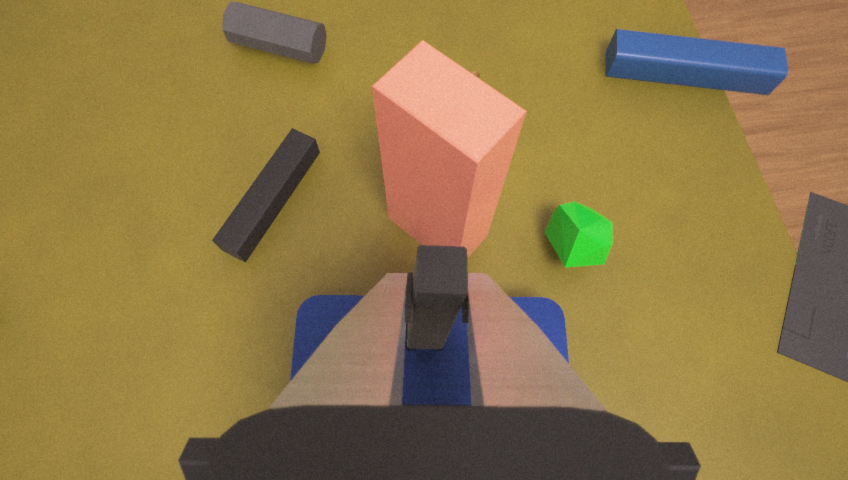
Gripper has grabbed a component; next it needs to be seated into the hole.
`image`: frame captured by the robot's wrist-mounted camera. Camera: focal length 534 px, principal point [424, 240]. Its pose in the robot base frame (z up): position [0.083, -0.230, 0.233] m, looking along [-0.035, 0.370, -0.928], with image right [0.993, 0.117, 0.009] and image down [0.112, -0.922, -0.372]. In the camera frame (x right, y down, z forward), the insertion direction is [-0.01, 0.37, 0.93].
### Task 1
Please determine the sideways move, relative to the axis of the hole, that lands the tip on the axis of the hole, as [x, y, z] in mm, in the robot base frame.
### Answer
[-0.5, 1.6, 0.0]
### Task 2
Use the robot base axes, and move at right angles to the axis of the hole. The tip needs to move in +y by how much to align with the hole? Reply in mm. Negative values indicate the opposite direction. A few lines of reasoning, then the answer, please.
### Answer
Move right ≈ -0.3 mm, along [0.99, 0.12, 0.00]
Move down in the image ≈ -1.7 mm, along [0.12, -0.99, 0.00]
y: -0.3 × 0.12 + -1.7 × -0.99 = 1.6 mm
Final answer: 1.6
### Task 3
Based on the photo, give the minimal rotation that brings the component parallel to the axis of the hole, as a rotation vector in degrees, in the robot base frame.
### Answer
[3, -3, 0]
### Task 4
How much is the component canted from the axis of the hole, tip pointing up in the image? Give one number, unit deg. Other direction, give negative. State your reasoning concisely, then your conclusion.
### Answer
Tip at [425, 330]
50 mm back along its center line: [437, 287]
If it were straight, that would be at [427, 294]
The difference has a component of 6.7 px up in the image
At about 3.29 px/mm, that's 6.7 / 3.29 = 2.0 mm
Its tail end leans asin(2.0 / 50) = 2° that way, so its tip points down in the image
Final answer: -2
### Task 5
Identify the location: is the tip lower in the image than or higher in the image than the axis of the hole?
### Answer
lower
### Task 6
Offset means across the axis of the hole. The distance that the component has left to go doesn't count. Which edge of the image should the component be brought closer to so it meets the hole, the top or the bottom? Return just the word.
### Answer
top
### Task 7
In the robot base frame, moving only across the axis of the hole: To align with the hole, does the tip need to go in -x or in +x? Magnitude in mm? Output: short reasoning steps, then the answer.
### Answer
Move right ≈ -0.3 mm, along [0.99, 0.12, 0.00]
Move down in the image ≈ -1.7 mm, along [0.12, -0.99, 0.00]
x: -0.3 × 0.99 + -1.7 × 0.12 = -0.5 mm
Final answer: -x, 0.5 mm
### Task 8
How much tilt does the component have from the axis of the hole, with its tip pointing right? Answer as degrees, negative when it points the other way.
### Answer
-3
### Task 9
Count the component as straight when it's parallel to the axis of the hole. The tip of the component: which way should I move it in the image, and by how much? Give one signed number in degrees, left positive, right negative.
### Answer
-3°
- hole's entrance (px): [424, 332]
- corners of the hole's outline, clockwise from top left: [405, 313], [443, 313], [443, 351], [405, 351]
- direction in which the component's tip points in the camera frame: [-0.07, 0.41, 0.91]
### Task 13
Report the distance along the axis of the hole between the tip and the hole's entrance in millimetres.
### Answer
Can't tell exactly when looking along the axis: about 0 to 16 mm. A side view would settle it.
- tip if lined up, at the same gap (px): [424, 326]
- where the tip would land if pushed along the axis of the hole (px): [425, 336]
